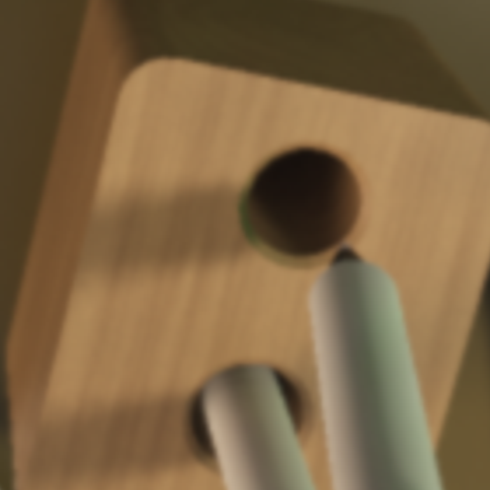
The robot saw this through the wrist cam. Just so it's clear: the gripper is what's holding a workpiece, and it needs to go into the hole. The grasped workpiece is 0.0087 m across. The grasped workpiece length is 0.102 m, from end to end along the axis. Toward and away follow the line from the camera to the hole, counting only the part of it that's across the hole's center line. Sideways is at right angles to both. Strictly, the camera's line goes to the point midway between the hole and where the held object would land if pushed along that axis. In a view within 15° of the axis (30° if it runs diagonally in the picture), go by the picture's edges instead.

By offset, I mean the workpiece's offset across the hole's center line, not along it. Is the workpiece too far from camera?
Yes
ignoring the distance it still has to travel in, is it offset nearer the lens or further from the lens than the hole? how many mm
further from the lens, 1.7 mm
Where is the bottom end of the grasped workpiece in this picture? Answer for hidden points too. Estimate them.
(344, 246)
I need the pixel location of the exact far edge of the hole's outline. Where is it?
(330, 254)
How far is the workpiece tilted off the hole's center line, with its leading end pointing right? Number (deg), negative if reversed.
7
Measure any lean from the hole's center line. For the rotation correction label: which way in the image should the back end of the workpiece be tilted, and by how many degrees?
Right, 7°
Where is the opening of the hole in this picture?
(306, 205)
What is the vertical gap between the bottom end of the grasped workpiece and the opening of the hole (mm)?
10.0 mm
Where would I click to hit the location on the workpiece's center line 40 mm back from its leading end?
(378, 440)
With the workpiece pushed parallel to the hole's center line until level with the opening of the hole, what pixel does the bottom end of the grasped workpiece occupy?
(326, 211)
